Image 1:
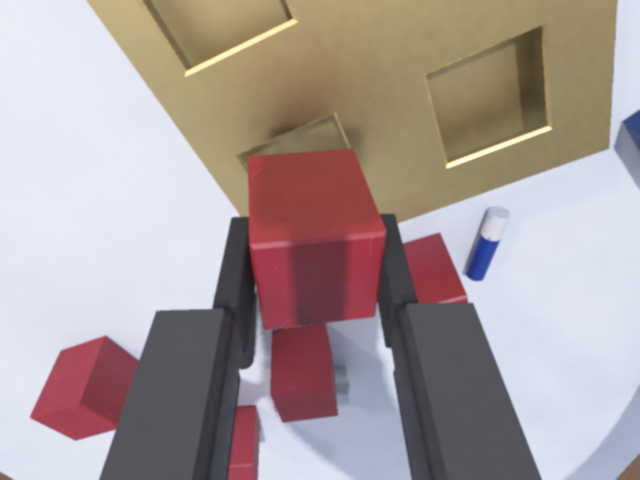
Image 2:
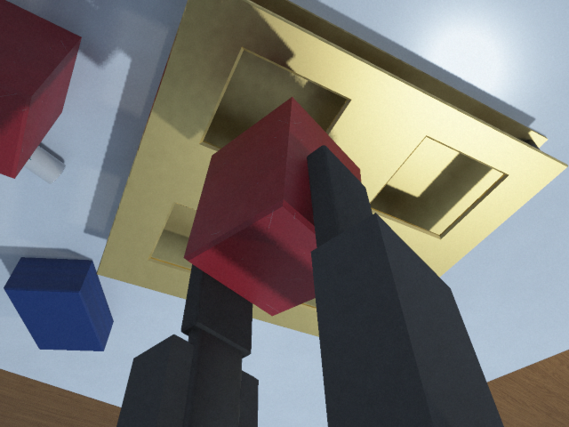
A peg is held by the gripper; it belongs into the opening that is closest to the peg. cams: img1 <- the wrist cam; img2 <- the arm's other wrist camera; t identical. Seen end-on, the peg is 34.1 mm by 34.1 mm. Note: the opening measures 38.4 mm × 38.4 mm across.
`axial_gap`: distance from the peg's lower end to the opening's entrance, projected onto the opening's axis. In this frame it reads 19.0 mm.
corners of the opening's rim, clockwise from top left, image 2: [243, 51], [347, 100], [295, 180], [202, 143]
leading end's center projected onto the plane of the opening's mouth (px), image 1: [300, 165]
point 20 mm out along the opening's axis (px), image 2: [271, 155]
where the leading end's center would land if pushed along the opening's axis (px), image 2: [286, 128]
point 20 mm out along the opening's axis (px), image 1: [308, 207]
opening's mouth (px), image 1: [306, 176]
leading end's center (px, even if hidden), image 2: [286, 160]
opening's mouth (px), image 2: [272, 122]
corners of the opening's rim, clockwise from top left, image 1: [238, 155], [333, 115], [368, 195], [284, 226]
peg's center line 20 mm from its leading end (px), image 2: [282, 203]
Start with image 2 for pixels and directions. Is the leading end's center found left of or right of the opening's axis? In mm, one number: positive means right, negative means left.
4.9
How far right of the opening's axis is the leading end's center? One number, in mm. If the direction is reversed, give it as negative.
4.9
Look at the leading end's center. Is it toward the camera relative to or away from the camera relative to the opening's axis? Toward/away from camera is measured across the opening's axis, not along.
away
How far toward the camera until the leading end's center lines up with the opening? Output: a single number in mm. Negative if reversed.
2.4
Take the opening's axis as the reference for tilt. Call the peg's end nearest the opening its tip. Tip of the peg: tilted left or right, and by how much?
Right by 3°
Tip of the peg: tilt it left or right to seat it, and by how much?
Left by 3°
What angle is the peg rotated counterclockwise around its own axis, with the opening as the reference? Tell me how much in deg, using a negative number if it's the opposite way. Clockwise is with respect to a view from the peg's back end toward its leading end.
-23
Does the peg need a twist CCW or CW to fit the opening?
It needs a 23° twist CCW.
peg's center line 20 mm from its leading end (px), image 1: [309, 230]
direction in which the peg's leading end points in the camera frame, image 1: [-0.14, -0.66, 0.74]
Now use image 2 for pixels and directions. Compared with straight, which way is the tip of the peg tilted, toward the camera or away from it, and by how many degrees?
Toward the camera, 3°
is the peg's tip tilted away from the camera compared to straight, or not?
no
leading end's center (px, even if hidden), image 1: [302, 194]
